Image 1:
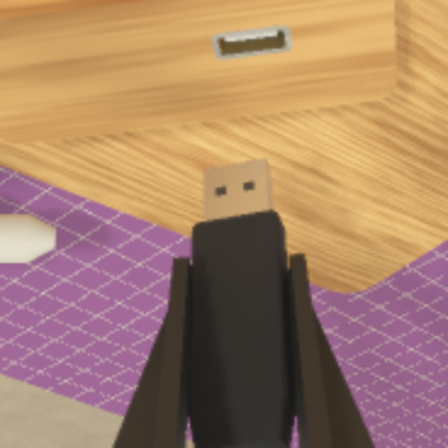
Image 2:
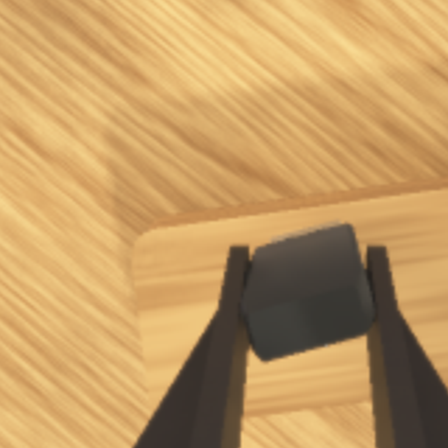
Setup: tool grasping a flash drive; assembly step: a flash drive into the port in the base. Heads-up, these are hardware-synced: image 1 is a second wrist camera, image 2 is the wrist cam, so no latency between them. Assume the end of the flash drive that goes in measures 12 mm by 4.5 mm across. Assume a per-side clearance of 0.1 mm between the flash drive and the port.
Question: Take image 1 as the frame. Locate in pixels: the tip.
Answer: [237, 169]
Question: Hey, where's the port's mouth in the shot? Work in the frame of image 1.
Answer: [252, 42]
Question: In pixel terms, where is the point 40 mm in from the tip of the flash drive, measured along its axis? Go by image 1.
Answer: [241, 387]
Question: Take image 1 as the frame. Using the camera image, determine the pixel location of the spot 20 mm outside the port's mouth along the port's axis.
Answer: [257, 128]
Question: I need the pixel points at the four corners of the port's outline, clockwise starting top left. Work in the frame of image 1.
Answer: [217, 38], [283, 29], [286, 47], [221, 55]
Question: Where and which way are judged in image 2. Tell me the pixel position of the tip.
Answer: [308, 241]
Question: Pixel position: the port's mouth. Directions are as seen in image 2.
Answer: [291, 331]
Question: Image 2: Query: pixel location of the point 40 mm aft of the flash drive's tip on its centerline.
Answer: [308, 303]
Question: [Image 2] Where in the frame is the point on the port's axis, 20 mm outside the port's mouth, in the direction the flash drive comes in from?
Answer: [286, 367]
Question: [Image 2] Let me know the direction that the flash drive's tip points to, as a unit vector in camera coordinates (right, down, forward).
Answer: [0.00, 0.05, 1.00]
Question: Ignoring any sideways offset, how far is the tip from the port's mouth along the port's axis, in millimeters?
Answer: 15 mm
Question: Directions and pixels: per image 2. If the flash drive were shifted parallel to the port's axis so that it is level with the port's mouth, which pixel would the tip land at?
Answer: [309, 225]
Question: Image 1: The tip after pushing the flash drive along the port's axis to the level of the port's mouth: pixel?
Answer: [235, 108]
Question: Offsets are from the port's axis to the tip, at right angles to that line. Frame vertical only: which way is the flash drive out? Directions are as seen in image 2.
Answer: Toward the top
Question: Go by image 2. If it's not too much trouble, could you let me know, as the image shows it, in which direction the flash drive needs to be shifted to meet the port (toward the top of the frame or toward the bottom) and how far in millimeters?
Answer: Toward the bottom of the frame, 18 mm
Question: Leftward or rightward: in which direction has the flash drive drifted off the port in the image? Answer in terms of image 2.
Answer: Rightward
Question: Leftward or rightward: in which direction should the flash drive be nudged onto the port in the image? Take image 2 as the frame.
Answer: Leftward
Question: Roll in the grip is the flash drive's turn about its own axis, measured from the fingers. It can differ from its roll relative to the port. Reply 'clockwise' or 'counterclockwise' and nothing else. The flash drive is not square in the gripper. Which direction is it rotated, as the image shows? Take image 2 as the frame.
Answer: counterclockwise
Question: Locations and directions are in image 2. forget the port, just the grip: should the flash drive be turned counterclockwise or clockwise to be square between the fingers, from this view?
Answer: clockwise
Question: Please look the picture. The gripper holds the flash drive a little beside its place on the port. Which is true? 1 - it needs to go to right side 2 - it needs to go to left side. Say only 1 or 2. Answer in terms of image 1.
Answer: 1
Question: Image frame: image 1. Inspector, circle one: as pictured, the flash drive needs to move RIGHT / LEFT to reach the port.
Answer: Right
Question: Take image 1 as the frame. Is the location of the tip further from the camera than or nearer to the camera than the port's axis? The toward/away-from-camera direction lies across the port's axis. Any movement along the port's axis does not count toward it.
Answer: further
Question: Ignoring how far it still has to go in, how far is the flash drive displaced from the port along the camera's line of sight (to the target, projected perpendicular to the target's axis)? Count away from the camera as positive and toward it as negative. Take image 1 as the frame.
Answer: +18 mm
